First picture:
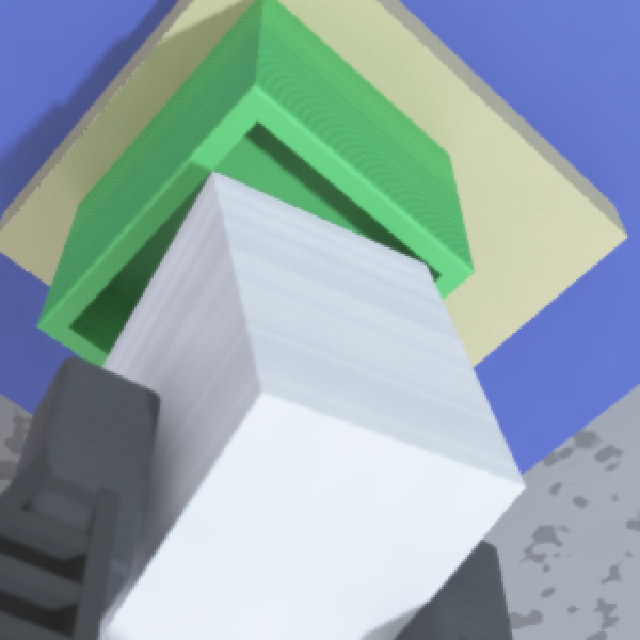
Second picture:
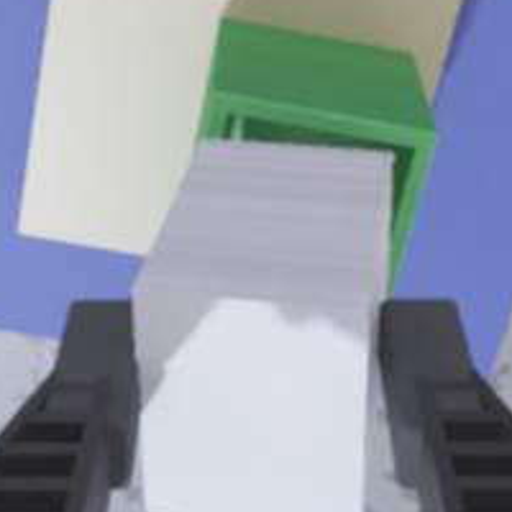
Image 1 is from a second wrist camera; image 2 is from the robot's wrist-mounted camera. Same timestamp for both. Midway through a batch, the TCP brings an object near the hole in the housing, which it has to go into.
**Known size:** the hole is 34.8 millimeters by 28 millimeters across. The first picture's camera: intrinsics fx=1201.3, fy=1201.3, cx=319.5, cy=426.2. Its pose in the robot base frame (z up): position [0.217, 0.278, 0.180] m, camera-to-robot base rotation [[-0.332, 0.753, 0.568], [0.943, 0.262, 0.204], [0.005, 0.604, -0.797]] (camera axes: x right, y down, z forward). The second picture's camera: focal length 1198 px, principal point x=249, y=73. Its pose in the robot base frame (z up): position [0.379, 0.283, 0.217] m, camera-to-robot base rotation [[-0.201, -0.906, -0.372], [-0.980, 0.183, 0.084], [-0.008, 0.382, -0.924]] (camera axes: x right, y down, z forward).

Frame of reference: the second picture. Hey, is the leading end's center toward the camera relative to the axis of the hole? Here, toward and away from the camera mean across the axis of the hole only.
Yes
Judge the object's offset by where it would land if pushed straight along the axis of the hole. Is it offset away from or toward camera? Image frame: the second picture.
Toward
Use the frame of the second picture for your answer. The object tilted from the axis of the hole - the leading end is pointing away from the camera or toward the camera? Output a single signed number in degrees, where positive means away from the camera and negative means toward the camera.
-2
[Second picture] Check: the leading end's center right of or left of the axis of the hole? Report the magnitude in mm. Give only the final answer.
0.4 mm left
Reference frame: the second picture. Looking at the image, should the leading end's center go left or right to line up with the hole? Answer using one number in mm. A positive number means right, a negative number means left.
0.4
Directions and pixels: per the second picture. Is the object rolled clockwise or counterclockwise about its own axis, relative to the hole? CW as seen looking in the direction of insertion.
Counterclockwise
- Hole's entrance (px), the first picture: x=252, y=301
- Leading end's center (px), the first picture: x=249, y=338
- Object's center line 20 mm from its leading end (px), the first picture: x=274, y=451
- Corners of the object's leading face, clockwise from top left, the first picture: x=212, y=170, x=426, y=264, x=279, y=474, x=78, y=409
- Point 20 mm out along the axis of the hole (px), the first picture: x=244, y=401
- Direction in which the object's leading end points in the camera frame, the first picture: [-0.17, -0.63, 0.75]
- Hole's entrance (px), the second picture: x=297, y=233
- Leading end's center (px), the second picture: x=295, y=247
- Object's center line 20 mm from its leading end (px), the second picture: x=273, y=331
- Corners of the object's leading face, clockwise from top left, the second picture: x=201, y=138, x=392, y=152, x=384, y=350, x=207, y=333
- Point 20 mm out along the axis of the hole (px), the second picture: x=301, y=308
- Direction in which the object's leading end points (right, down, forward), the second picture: [0.18, -0.42, 0.89]
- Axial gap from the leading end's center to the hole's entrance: 6.0 mm
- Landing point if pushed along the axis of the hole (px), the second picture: x=294, y=226
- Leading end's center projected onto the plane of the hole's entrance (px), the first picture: x=251, y=310
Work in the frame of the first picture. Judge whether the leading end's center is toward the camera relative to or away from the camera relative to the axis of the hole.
Away
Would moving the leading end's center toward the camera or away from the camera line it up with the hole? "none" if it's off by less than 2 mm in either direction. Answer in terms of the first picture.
none
